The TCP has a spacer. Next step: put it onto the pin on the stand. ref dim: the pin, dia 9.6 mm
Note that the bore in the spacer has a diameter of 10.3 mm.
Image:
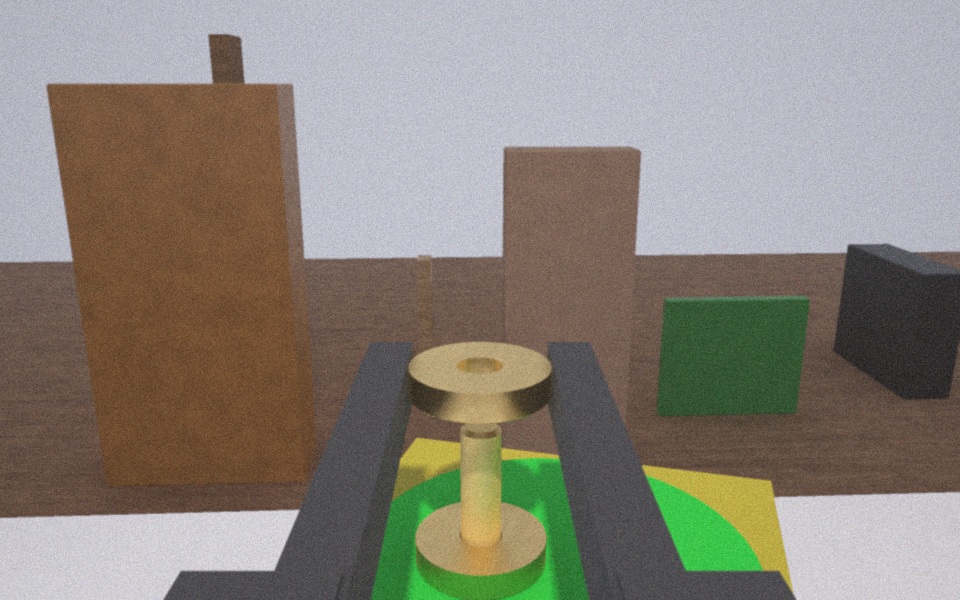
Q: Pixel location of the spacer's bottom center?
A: (480, 393)
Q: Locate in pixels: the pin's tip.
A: (481, 425)
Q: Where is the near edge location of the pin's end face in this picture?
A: (481, 432)
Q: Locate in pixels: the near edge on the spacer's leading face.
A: (479, 424)
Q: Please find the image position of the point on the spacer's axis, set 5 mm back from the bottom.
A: (480, 372)
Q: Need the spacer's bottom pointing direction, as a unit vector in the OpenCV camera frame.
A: [0.00, 0.96, 0.28]
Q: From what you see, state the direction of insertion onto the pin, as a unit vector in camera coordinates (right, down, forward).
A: [0.00, 0.96, 0.28]
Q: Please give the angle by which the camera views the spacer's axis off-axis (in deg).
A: 67 degrees
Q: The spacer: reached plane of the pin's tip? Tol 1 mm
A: no
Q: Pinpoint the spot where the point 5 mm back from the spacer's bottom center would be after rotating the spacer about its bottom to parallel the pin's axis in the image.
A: (480, 372)
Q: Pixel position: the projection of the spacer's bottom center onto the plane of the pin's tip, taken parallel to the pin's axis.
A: (480, 432)
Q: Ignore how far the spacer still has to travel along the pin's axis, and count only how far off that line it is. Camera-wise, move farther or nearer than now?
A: Farther
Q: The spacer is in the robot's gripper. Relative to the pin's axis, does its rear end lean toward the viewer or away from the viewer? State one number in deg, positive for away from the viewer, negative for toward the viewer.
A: 0
